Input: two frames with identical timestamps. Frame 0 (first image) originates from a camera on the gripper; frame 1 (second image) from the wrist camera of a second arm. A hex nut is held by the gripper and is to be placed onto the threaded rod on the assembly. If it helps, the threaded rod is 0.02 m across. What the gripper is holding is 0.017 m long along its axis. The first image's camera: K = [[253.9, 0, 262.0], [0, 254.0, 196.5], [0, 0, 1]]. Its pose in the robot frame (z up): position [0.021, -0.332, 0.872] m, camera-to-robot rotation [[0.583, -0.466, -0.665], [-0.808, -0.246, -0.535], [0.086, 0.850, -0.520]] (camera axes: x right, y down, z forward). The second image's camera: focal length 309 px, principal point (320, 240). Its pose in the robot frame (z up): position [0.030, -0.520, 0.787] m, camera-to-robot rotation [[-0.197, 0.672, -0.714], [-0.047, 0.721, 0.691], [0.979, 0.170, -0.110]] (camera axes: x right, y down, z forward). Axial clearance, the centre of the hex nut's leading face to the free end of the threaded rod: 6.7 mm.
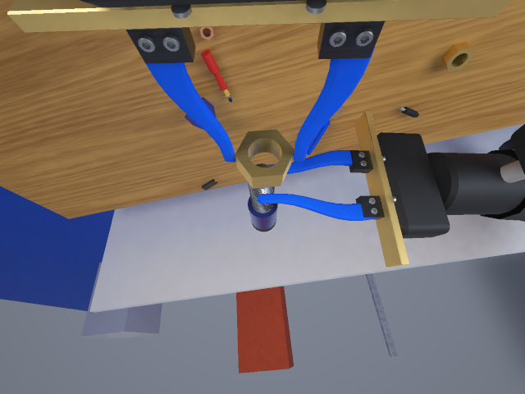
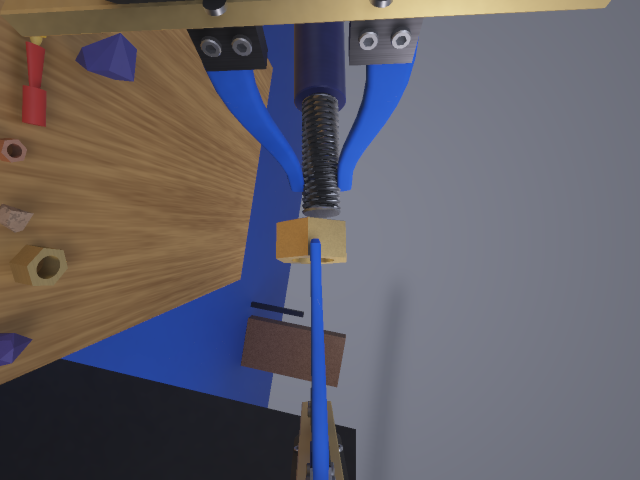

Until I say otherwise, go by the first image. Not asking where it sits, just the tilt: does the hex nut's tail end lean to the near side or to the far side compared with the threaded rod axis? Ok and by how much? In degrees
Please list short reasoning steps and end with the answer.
Leading end at (264, 165)
10 mm back along its center line: (264, 158)
If it were straight, that would be at (264, 158)
The difference has a component of 0.1 px to the far side
At about 1.4 px/mm, that's 0.1 / 1.4 = 0.1 mm
Its tail end leans asin(0.1 / 10) = 1° that way, so its leading end points to the near side
Answer: far side, 1°

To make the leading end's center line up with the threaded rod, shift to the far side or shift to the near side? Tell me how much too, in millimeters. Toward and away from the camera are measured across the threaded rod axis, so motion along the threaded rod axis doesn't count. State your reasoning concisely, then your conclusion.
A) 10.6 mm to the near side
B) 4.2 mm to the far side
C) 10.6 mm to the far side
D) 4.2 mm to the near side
The first image: leading end at (264, 165), threaded rod at (261, 175)
The second image: leading end at (313, 226), threaded rod at (321, 213)
Let g be the gap along the axis, d the offset away from the first image's camera, and s the offset to the right in the first image
s ≈ 2.6 mm
In the first image it looks 6.6 mm out along the axis: 0.42 g + 0.91 d - 0.02 s = 6.6
In the second image it looks 5.9 mm out along the axis: 0.97 g + 0.01 d - 0.24 s = 5.9
Solving: g = 6.7 mm, d = 4.2 mm
Answer: D
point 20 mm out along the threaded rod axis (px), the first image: (260, 161)
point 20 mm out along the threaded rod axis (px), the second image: (322, 253)
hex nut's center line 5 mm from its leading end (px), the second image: (312, 236)
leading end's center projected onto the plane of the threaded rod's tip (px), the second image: (312, 212)
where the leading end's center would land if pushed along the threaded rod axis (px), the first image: (264, 169)
